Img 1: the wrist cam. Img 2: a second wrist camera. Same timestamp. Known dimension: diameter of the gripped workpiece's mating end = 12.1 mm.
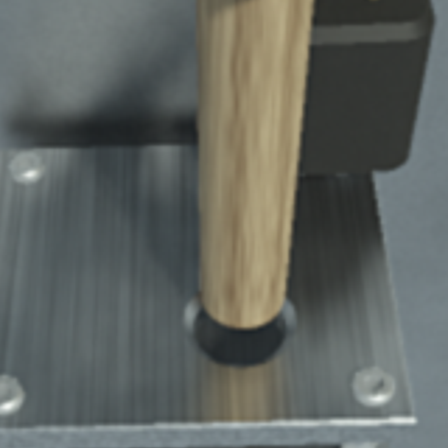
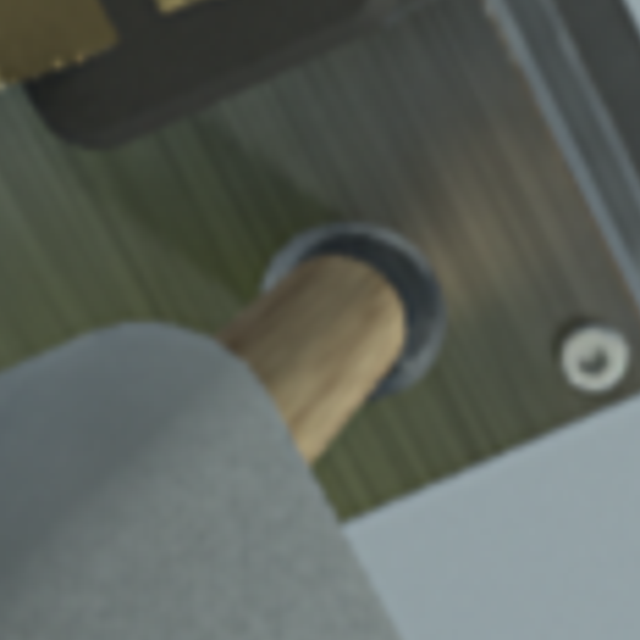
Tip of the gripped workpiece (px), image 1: (242, 294)
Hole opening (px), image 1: (240, 321)
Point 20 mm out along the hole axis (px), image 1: (243, 229)
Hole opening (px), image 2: (353, 312)
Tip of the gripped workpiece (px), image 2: (335, 323)
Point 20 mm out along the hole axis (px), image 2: (285, 382)
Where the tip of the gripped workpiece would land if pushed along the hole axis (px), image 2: (353, 305)
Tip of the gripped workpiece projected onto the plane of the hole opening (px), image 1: (241, 318)
